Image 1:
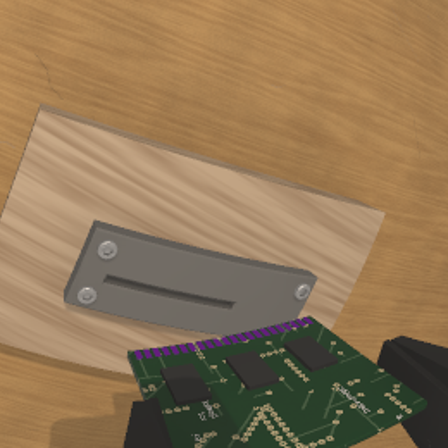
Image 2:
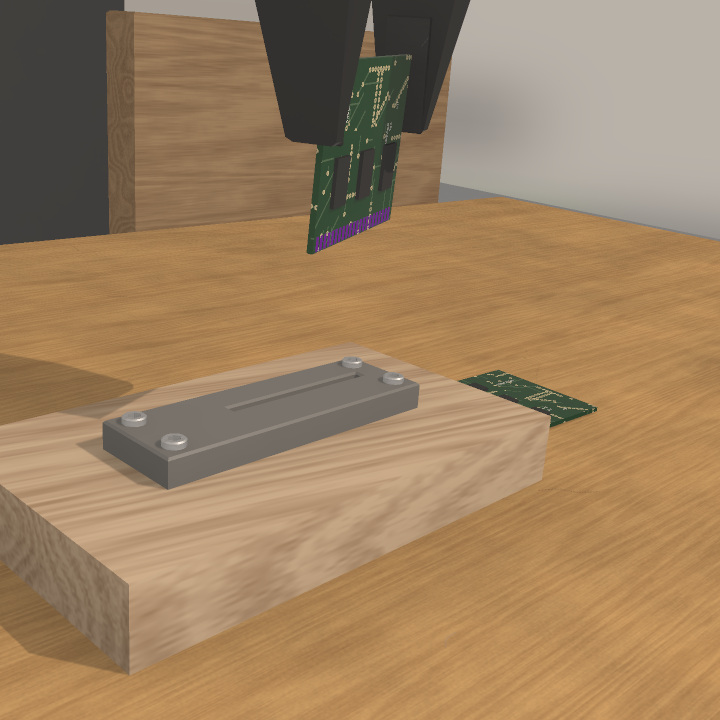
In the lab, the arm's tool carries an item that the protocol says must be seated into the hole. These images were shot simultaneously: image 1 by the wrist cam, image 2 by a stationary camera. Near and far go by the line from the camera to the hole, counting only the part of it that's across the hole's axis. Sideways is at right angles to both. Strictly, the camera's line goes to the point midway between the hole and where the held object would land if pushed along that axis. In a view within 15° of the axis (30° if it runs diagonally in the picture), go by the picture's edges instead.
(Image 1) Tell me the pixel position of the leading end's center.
[225, 338]

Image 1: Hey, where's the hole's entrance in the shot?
[173, 295]

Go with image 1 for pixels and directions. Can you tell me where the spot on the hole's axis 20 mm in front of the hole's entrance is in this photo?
[190, 327]

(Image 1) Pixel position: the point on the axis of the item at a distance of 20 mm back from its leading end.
[263, 383]

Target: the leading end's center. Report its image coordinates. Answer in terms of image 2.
[351, 235]

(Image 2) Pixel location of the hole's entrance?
[298, 390]

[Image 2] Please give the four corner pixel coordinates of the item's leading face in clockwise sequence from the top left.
[307, 253], [384, 219], [389, 220], [313, 254]

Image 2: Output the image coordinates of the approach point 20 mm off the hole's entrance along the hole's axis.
[302, 320]

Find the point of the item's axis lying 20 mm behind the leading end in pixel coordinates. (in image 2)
[360, 157]

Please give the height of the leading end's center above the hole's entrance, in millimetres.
45

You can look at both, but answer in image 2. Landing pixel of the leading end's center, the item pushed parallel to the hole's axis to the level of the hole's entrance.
[340, 399]

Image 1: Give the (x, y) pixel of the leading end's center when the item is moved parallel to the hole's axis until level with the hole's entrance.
[176, 261]

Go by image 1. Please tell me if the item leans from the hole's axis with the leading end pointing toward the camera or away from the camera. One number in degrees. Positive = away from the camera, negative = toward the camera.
2

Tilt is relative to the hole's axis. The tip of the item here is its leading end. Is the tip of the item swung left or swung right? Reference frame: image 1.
It's swung left.

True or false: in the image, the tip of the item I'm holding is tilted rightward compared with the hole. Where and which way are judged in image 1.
False

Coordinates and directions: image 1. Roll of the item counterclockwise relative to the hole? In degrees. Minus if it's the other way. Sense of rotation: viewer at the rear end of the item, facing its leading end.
20

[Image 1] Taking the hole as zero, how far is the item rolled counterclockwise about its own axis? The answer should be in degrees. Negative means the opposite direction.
20

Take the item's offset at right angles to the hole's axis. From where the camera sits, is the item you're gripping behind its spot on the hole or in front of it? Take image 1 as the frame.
In front

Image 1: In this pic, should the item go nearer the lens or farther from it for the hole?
Farther
